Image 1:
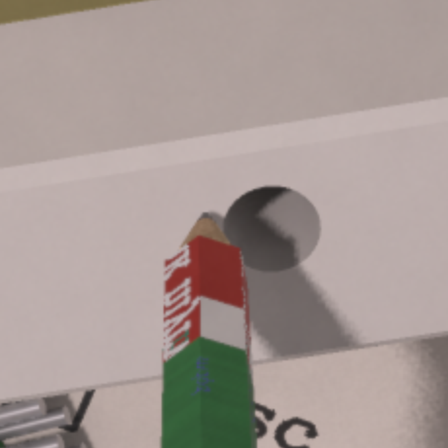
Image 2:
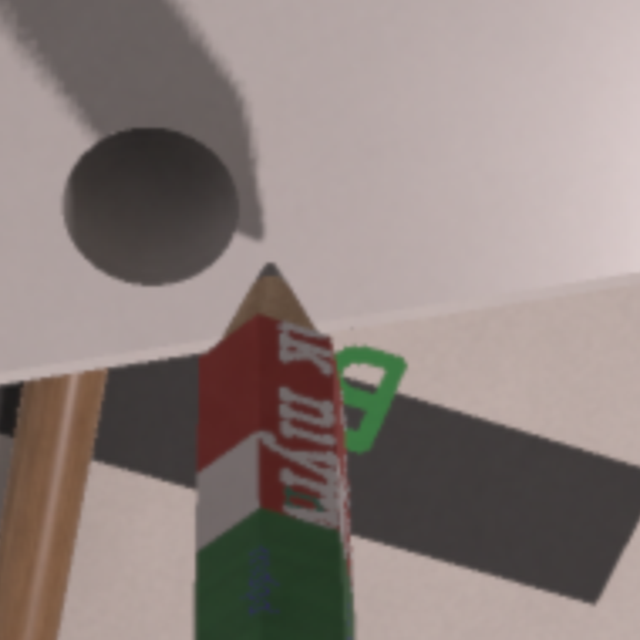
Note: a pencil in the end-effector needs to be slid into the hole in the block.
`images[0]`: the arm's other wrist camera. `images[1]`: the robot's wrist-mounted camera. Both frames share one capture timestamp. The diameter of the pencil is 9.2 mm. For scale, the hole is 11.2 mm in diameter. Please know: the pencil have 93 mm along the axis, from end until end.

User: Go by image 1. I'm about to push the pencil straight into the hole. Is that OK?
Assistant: Not yet. Move the pencil 7.3 mm right and 3.5 mm to the far side. Then push it straight in.
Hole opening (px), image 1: (271, 229)
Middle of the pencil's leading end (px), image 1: (205, 215)
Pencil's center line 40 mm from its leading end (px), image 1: (209, 416)
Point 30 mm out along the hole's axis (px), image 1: (284, 379)
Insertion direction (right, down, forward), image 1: [-0.05, -0.56, 0.82]
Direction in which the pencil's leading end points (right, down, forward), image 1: [-0.05, -0.54, 0.84]
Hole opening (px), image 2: (150, 208)
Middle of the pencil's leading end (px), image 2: (270, 268)
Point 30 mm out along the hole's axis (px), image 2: (137, 455)
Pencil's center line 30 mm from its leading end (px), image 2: (274, 540)
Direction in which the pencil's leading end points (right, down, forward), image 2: [-0.05, -0.59, 0.81]
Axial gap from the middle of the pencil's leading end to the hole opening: 2.3 mm
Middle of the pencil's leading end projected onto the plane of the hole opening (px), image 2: (269, 251)
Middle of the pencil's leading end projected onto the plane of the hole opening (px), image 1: (205, 205)
